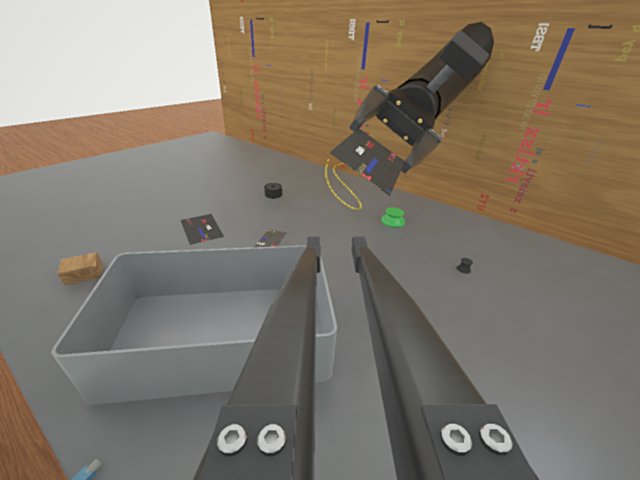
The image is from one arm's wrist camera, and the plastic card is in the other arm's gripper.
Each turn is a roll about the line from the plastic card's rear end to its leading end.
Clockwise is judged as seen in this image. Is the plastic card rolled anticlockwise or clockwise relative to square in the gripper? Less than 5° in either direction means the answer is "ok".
ok

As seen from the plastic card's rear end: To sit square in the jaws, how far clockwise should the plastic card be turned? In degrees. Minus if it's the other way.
-3

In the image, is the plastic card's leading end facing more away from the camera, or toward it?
Toward
